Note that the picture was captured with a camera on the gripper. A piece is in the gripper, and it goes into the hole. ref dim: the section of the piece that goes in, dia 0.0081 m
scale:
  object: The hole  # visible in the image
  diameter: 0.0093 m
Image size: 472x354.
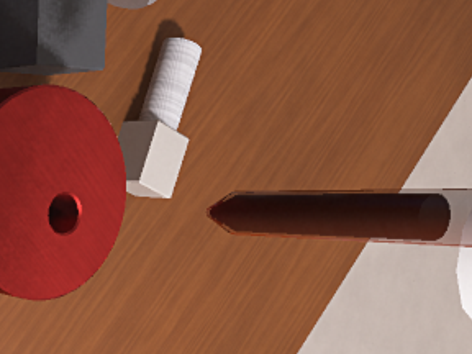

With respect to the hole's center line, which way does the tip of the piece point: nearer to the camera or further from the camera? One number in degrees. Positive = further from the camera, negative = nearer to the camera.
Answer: 9
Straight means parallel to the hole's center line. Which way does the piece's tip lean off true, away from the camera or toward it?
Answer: Away
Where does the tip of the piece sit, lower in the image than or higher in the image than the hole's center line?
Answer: Higher
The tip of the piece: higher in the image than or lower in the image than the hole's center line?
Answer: Higher
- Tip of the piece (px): (210,212)
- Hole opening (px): (65,213)
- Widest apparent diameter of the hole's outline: 40 px
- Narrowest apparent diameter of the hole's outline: 30 px
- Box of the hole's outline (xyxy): [49, 193, 79, 233]
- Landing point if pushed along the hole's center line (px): (65,200)
